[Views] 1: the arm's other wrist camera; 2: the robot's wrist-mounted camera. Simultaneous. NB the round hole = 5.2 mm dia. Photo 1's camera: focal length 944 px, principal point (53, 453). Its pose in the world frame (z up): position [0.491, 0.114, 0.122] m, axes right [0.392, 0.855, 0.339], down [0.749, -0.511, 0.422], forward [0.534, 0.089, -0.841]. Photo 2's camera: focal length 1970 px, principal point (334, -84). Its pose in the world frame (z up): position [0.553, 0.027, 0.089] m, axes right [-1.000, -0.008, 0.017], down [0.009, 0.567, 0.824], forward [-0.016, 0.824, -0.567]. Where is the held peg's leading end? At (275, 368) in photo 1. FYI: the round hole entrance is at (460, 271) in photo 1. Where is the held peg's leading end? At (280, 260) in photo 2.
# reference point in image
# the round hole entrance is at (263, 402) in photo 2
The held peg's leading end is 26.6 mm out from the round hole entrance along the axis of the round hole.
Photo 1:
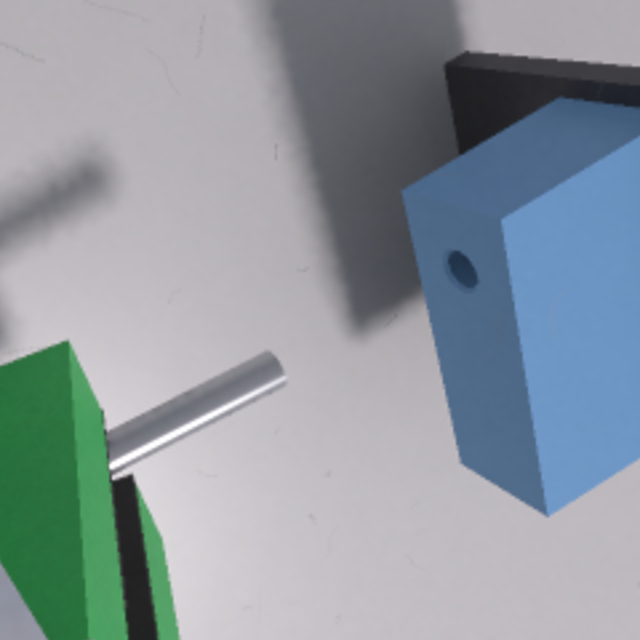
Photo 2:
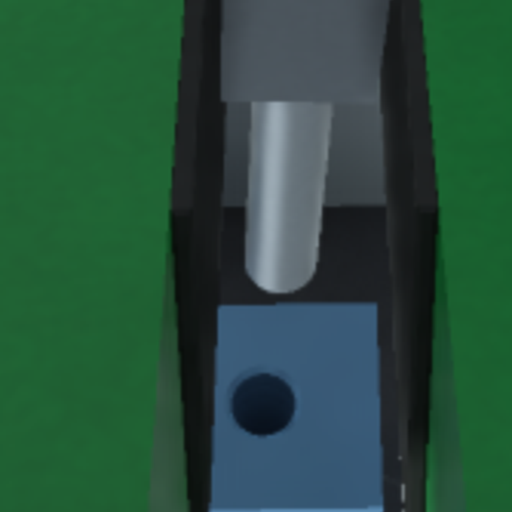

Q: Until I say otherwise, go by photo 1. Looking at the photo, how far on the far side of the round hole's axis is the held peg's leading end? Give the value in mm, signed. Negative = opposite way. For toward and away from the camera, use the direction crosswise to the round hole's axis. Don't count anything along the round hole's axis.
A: -1
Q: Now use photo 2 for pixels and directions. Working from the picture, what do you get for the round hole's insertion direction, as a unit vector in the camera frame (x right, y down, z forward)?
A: [-0.01, 0.57, 0.82]
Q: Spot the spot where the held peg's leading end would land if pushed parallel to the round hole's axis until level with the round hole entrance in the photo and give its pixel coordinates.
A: (285, 402)
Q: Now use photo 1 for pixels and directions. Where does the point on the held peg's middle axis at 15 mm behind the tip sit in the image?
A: (164, 425)
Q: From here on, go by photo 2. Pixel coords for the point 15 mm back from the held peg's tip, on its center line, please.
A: (289, 146)
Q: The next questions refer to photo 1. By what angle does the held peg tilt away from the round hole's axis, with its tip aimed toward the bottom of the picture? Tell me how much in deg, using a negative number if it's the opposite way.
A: +4
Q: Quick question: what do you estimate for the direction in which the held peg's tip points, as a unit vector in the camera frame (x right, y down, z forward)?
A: [0.89, -0.45, 0.07]
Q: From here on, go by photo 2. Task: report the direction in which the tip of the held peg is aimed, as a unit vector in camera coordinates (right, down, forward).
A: [-0.06, 0.61, 0.79]
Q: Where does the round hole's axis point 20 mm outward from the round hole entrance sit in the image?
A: (257, 299)
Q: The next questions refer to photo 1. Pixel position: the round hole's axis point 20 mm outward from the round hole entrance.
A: (324, 353)
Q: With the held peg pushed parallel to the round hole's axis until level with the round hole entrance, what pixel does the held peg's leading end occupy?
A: (457, 259)
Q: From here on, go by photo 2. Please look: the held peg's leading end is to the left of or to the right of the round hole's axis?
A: Right
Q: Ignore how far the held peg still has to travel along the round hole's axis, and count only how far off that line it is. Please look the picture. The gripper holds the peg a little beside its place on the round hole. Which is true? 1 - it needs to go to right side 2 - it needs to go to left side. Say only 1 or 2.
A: 2
